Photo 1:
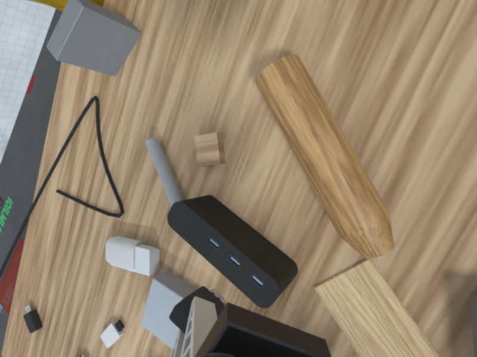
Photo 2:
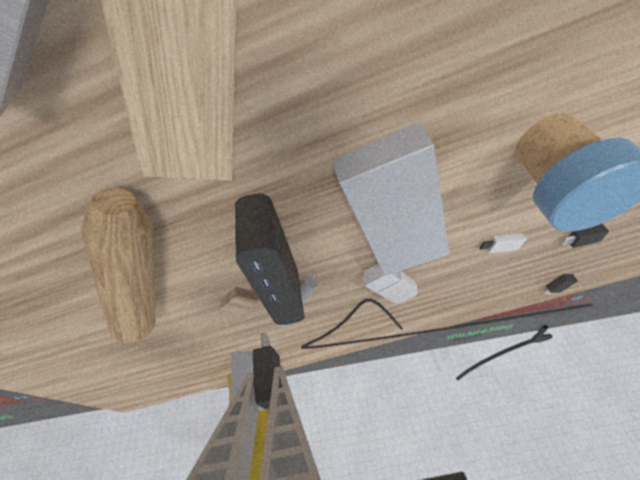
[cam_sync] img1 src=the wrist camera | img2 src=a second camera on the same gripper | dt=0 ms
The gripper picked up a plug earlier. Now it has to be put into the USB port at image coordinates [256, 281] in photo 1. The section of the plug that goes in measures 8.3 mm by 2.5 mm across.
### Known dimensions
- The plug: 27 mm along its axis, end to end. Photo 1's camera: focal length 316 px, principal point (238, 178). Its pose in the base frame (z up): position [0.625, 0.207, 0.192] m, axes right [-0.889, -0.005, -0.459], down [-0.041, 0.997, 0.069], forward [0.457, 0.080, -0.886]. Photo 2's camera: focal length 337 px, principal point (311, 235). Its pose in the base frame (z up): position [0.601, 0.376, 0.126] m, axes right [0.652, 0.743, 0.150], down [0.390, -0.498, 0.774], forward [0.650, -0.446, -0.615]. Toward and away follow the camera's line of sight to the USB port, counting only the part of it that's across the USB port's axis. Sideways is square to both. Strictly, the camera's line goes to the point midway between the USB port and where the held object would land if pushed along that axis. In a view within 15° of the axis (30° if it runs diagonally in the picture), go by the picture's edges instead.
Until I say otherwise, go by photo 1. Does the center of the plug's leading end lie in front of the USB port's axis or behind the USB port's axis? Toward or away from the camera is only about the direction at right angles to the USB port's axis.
Behind
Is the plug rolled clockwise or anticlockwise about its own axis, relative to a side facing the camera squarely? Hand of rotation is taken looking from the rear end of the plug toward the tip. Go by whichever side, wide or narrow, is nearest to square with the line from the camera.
Anticlockwise
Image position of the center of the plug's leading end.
(218, 295)
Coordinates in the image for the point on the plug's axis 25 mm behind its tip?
(186, 319)
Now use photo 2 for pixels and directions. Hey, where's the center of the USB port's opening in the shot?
(256, 267)
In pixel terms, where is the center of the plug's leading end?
(265, 336)
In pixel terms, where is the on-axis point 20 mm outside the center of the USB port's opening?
(259, 305)
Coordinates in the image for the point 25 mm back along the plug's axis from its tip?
(269, 397)
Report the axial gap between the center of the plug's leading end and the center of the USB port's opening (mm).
31.8 mm
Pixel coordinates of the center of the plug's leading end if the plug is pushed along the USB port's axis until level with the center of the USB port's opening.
(261, 274)
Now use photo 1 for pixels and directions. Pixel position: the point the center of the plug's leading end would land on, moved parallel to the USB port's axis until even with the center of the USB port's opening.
(247, 272)
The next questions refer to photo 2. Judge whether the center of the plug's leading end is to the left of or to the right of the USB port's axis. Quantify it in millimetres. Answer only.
Right, 1.8 mm
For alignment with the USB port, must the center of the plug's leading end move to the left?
Yes
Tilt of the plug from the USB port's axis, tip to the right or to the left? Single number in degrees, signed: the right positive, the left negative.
0.0
